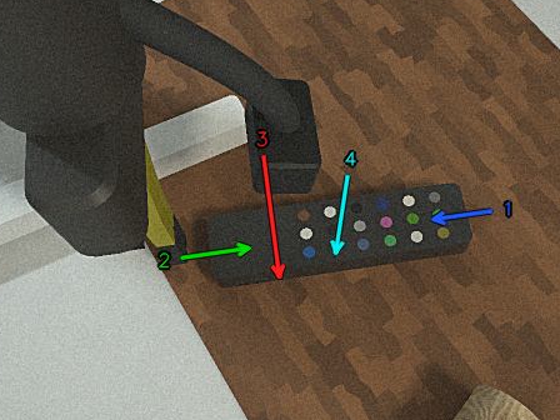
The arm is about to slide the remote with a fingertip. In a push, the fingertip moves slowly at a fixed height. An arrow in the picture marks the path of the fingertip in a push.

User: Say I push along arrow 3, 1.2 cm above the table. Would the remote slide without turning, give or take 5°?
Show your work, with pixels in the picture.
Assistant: The push goes from [263, 156] to [279, 276].
In the picture, it goes mostly down.
The center of mass is at [339, 234].
The push's line passes left of the center of mass.
Pushing down, left of the center of mass, turns it counterclockwise.
Answer: No
